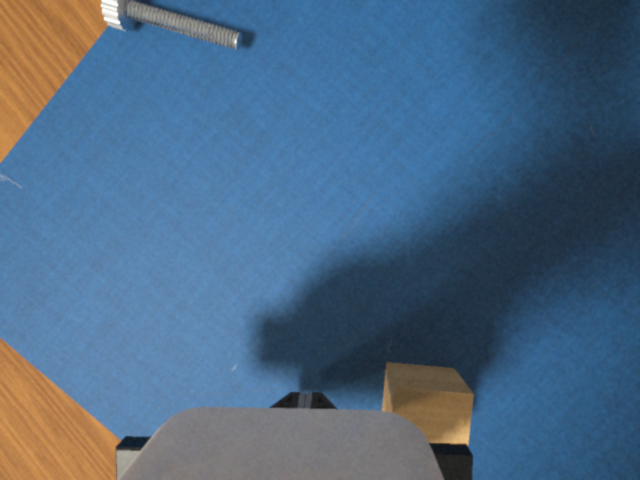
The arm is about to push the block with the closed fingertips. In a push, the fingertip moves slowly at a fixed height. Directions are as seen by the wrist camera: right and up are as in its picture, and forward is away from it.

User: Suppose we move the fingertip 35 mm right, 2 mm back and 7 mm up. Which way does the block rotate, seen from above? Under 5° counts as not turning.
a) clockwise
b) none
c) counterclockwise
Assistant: a
